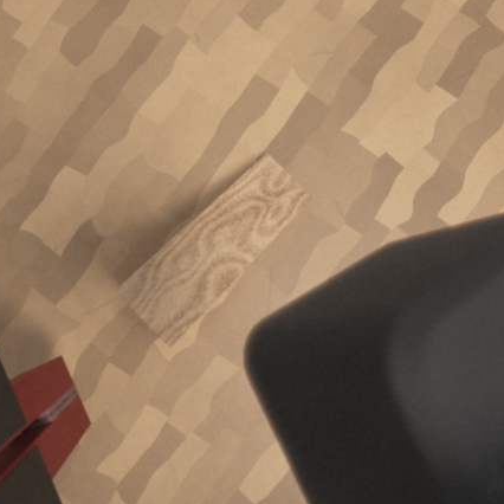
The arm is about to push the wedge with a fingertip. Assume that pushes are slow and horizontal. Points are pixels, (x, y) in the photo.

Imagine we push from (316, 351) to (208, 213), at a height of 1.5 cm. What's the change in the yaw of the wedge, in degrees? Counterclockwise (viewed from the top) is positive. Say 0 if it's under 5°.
52
